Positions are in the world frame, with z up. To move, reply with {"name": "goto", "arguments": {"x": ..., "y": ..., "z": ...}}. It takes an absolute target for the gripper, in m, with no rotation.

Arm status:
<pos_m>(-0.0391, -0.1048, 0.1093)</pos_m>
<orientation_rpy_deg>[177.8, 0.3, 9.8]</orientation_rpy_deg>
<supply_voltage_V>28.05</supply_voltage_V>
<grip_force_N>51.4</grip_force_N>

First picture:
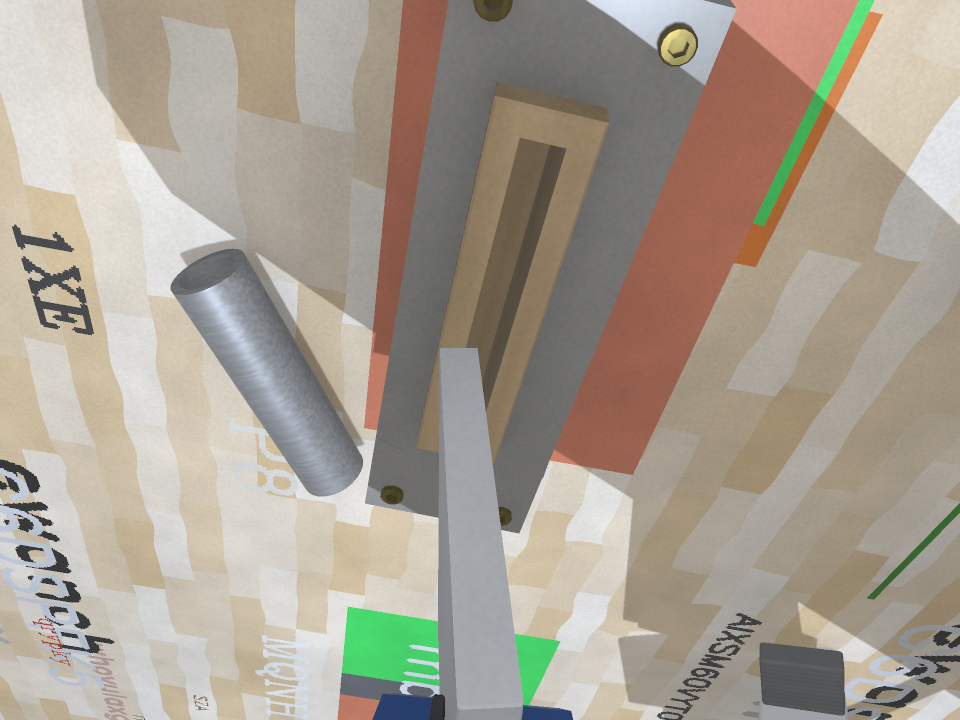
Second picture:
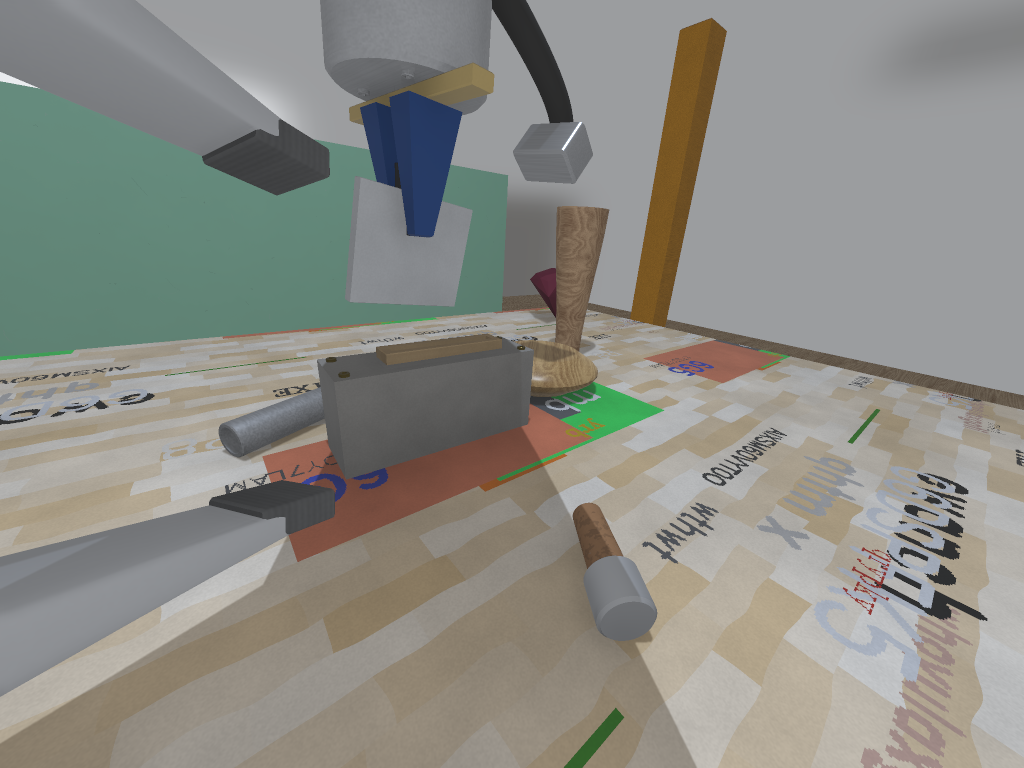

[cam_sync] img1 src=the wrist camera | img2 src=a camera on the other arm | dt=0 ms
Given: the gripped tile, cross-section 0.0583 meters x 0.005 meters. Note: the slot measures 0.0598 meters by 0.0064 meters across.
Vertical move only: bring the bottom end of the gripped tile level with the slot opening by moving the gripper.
{"name": "goto", "arguments": {"x": -0.0391, "y": -0.1048, "z": 0.0868}}
